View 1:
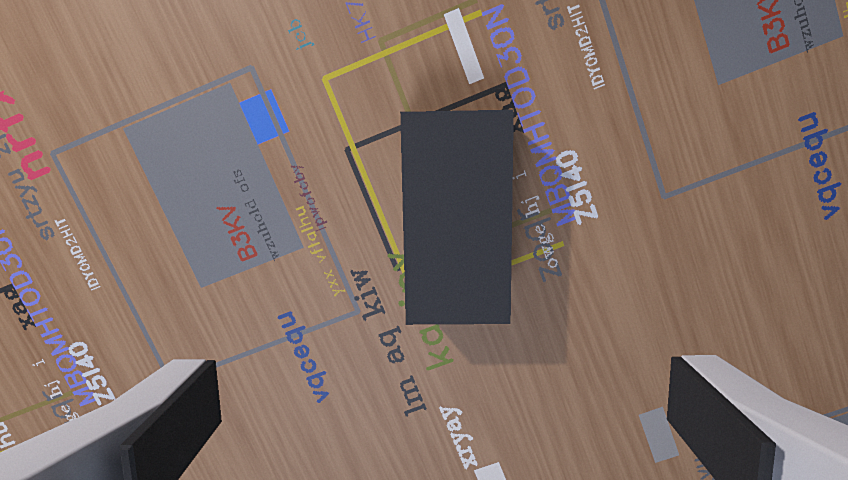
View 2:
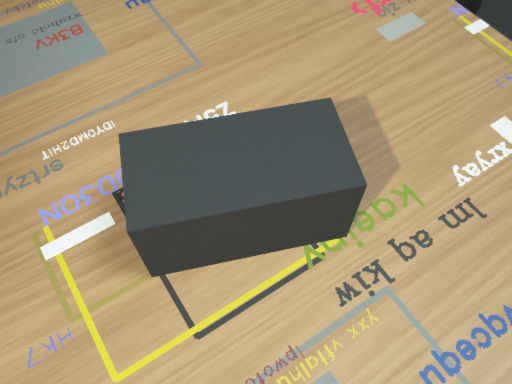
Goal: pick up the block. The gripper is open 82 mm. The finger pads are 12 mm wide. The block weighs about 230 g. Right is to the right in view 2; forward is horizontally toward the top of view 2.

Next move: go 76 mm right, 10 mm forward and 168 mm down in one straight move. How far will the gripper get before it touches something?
All the way
